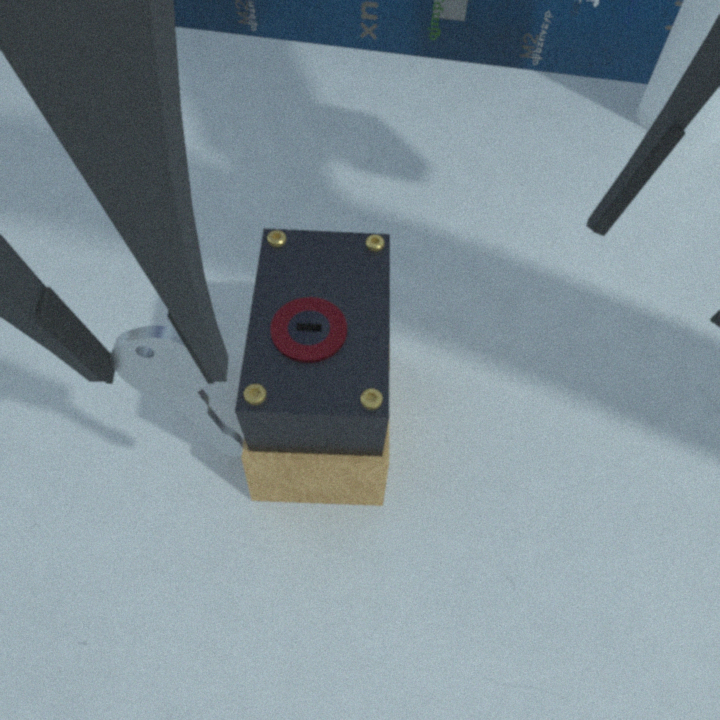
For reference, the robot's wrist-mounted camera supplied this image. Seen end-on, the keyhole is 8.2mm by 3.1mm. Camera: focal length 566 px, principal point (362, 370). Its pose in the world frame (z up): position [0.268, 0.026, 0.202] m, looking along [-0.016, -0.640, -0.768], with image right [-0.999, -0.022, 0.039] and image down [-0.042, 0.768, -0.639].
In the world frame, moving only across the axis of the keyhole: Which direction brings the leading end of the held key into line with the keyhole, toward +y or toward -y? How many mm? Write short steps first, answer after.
Move to the right ≈ 27.8 mm, along [-0.96, -0.27, 0.04]
Move further from the camera ≈ 38.1 mm, along [0.27, -0.95, 0.16]
y: 27.8 × -0.27 + 38.1 × -0.95 = -43.7 mm
Answer: -y, 43.7 mm

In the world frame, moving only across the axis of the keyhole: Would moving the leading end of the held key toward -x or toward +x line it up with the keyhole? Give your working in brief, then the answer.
Move to the right ≈ 27.8 mm, along [-0.96, -0.27, 0.04]
Move further from the camera ≈ 38.1 mm, along [0.27, -0.95, 0.16]
x: 27.8 × -0.96 + 38.1 × 0.27 = -16.4 mm
Answer: -x

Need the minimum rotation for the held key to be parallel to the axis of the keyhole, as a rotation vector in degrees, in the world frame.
[-9, -18, 3]

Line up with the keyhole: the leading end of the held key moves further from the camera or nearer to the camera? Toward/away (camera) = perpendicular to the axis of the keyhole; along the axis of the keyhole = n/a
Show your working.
Tip at (238, 451), keyhole at (308, 327)
Gap along the axis ≈ 1.7 mm
Pushed straight in, it lands at (239, 454)
Its miss has a component of 109.9 px nearer to the camera
Scale that way ≈ 2.89 px/mm
Offset = 109.9 / 2.89 = 38.0 mm
Answer: Further

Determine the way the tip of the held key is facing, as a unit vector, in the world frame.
[-0.31, -0.01, -0.95]

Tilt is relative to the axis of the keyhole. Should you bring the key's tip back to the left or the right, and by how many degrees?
The left, 15°

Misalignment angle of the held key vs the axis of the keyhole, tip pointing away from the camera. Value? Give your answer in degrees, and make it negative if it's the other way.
-14
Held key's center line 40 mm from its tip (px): (161, 362)
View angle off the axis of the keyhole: 35°
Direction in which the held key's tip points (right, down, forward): [0.28, 0.61, 0.74]
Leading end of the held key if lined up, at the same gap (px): (308, 324)
